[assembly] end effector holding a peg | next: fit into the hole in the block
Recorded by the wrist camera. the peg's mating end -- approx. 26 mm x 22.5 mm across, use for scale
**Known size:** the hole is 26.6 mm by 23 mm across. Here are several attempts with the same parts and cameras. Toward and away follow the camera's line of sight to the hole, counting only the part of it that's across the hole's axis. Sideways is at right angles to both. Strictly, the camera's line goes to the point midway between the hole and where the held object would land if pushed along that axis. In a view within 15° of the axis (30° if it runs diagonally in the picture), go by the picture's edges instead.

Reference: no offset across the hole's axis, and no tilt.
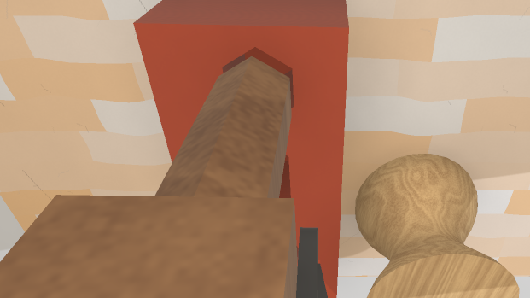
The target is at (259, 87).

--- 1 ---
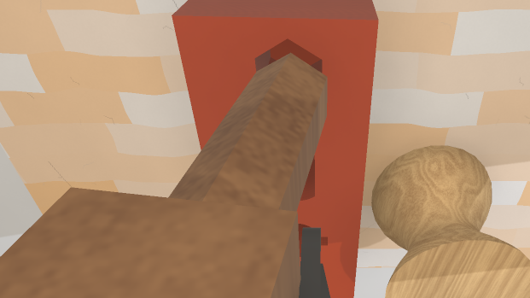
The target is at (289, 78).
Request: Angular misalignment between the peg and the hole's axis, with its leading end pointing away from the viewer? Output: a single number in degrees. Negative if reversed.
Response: -3
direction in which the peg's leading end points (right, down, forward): [0.14, -0.67, 0.73]

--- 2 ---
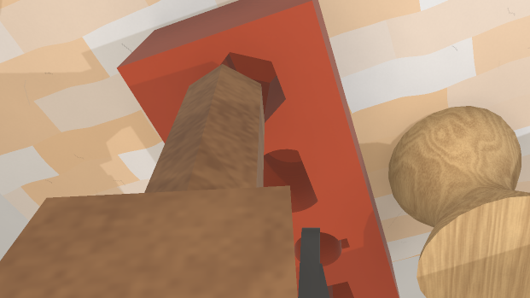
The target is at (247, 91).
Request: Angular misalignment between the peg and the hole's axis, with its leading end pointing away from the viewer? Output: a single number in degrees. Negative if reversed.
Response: +3
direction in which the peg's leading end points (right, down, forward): [-0.12, -0.63, 0.77]

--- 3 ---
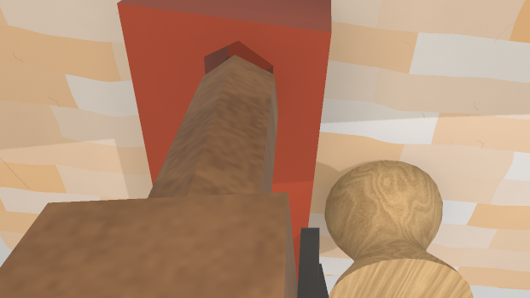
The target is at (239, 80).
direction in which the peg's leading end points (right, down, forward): [-0.06, -0.67, 0.74]

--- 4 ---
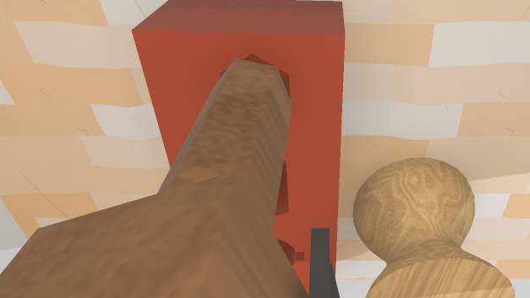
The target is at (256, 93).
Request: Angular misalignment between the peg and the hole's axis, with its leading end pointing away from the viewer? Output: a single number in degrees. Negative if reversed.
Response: 0
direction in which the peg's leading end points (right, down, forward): [0.00, -0.66, 0.75]

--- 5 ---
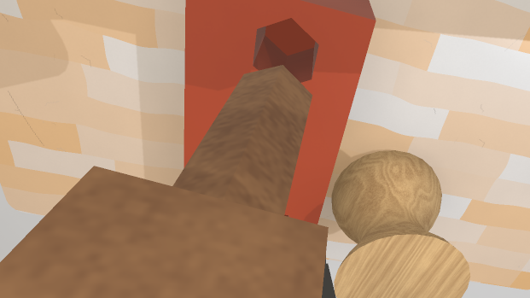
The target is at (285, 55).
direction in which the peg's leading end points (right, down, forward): [0.05, -0.64, 0.77]

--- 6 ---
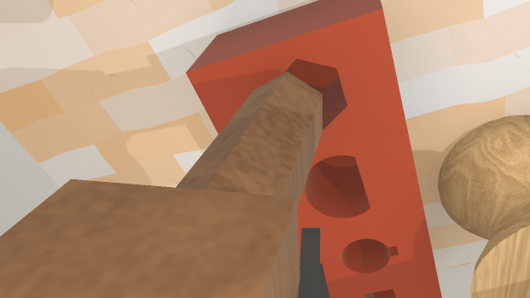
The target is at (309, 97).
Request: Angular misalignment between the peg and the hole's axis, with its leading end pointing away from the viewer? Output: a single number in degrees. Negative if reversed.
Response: +2
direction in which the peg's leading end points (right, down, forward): [0.12, -0.60, 0.79]

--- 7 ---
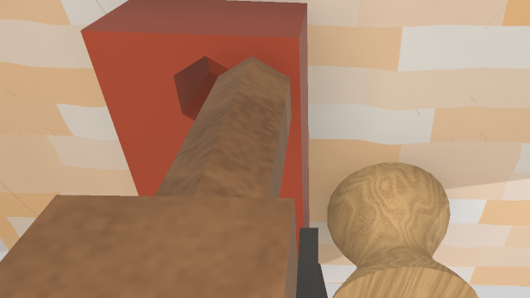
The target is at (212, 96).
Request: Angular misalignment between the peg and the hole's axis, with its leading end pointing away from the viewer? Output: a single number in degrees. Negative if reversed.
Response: 0
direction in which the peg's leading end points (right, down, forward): [0.00, -0.66, 0.75]
